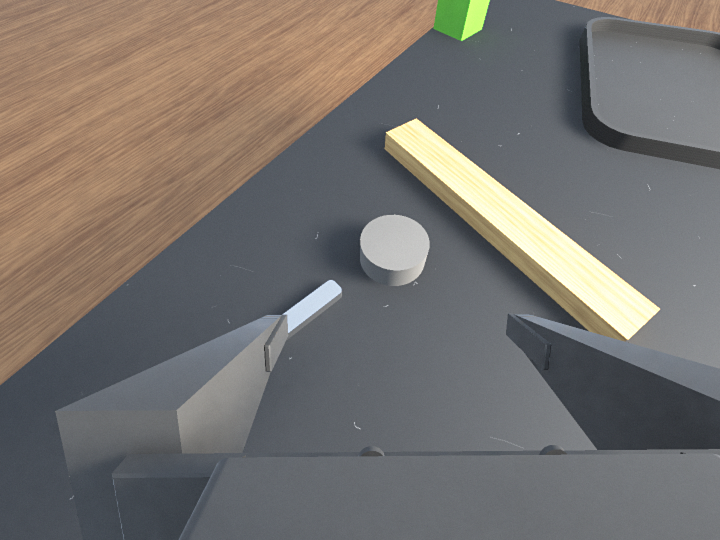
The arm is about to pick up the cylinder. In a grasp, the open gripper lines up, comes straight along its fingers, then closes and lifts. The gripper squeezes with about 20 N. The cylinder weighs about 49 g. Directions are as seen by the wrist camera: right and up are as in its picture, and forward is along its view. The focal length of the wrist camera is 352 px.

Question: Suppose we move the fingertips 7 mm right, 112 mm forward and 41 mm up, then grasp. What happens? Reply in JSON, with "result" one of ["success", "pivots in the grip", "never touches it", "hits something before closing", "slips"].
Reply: {"result": "success"}

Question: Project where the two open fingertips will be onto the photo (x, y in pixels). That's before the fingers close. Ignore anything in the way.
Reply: [325, 251] and [457, 251]

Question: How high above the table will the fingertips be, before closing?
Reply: 16 mm

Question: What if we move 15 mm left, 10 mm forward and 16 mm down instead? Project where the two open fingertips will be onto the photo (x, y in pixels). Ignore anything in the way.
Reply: [262, 353] and [469, 352]

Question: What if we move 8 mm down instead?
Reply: [288, 341] and [506, 340]

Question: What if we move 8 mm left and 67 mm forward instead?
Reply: [296, 309] and [453, 308]

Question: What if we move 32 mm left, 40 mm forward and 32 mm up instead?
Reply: [247, 260] and [424, 260]
